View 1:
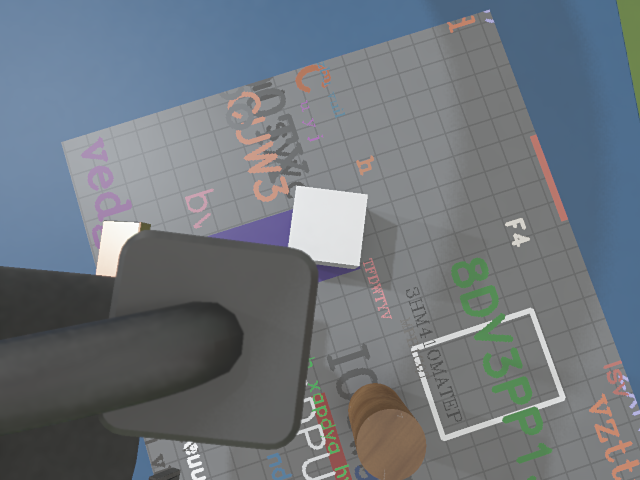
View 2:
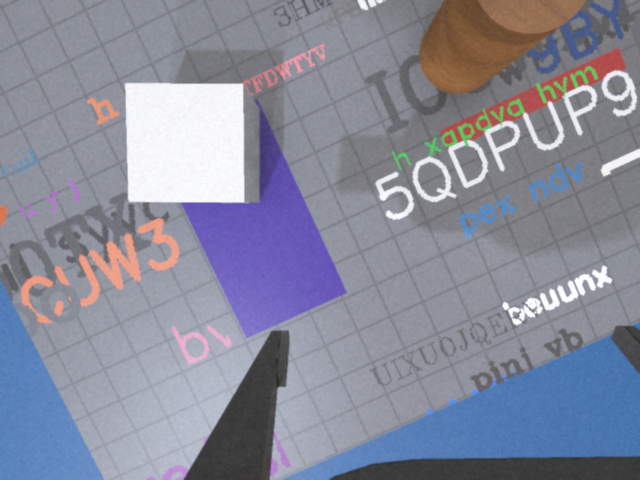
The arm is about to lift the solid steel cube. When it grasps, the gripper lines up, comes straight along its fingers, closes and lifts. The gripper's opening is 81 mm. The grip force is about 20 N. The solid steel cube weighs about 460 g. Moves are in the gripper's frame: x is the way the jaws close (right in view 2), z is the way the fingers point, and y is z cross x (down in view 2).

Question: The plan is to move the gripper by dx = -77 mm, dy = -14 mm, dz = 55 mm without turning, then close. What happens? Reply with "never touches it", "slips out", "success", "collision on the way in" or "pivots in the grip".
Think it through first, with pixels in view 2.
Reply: Open fingertips: [72, 198] and [308, 195]
Their height above the table: 36 mm
Way in: clear.
The fingers overlap it by 4 mm from their tips.
Width at the pads: 38 mm
Once gripped, the pads press on it head-on.
Weight: about 460 g
Center of mass: [200, 150]
The pads can hold that.
Answer: success
